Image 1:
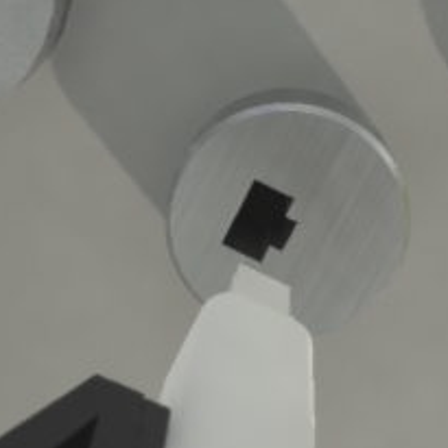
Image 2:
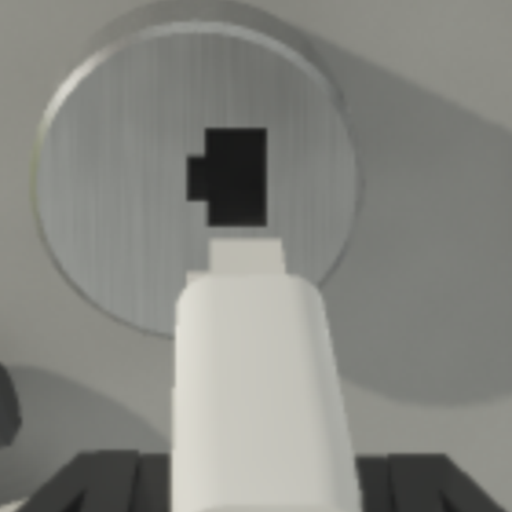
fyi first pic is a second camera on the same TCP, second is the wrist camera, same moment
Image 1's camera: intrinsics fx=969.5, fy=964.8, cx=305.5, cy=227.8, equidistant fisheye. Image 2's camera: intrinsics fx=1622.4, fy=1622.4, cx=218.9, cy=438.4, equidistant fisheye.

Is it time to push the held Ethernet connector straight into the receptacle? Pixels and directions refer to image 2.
Yes. It's lined up and straight, so push it straight in.
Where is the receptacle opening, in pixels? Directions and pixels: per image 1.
[257, 221]
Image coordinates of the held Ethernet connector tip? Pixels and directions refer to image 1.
[244, 314]
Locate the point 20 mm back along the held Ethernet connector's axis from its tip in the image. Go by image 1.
[233, 387]
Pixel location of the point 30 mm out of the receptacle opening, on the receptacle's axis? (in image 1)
[248, 286]
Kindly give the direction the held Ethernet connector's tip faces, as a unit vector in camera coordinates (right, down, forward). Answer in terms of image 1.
[-0.01, -0.29, 0.96]
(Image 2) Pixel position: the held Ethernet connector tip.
[245, 296]
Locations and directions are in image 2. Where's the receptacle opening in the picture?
[236, 177]
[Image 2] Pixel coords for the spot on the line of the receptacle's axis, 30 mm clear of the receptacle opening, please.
[243, 263]
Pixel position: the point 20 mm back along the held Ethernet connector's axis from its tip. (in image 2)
[251, 382]
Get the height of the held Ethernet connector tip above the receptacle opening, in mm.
39.7 mm
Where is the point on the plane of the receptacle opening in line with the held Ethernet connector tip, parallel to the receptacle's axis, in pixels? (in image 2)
[235, 176]
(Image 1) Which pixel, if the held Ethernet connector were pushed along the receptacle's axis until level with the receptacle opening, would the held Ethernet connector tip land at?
[257, 222]
